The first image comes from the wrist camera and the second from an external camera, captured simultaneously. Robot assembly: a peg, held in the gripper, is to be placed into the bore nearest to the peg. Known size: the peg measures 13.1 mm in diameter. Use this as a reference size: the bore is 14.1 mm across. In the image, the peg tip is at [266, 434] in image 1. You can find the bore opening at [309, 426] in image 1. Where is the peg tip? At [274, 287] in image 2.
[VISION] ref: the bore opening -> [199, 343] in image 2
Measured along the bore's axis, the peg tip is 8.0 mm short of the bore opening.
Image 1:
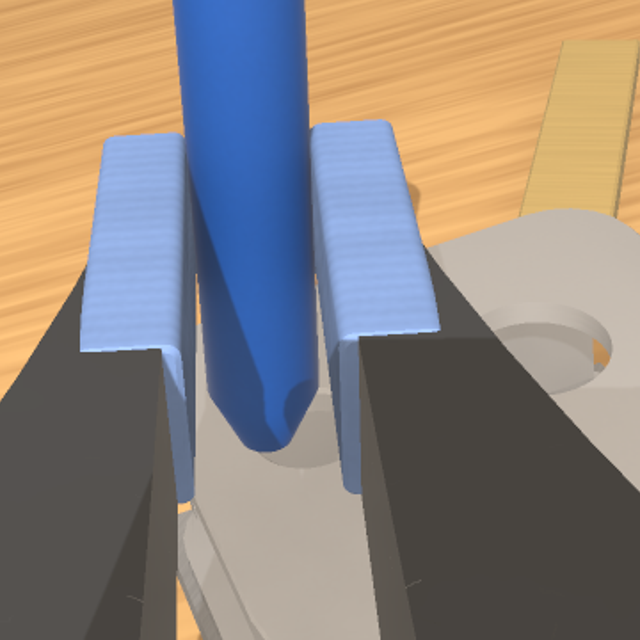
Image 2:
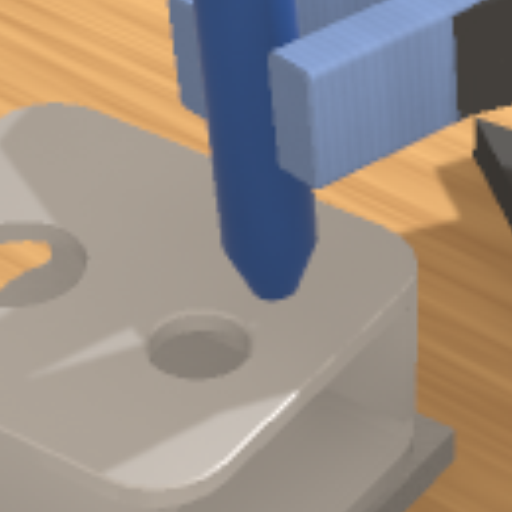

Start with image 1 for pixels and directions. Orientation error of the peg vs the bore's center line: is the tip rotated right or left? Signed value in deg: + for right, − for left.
-6
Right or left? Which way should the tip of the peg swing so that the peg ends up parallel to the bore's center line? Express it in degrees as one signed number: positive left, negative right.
-6
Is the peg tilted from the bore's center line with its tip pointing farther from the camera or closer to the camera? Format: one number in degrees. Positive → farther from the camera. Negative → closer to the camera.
0
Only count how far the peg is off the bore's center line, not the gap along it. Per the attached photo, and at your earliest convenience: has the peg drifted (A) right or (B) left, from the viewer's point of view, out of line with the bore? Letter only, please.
B
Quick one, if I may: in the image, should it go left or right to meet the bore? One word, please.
right
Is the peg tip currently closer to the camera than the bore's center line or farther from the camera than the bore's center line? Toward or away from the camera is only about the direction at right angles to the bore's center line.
Closer
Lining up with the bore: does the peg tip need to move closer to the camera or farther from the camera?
Farther
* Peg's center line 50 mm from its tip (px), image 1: [241, 50]
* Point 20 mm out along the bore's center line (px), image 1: [287, 299]
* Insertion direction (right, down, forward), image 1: [0.17, 0.85, 0.49]
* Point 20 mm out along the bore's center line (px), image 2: [193, 227]
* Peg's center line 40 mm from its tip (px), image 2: [247, 28]
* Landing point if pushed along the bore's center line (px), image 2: [276, 332]
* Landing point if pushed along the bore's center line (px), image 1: [276, 484]
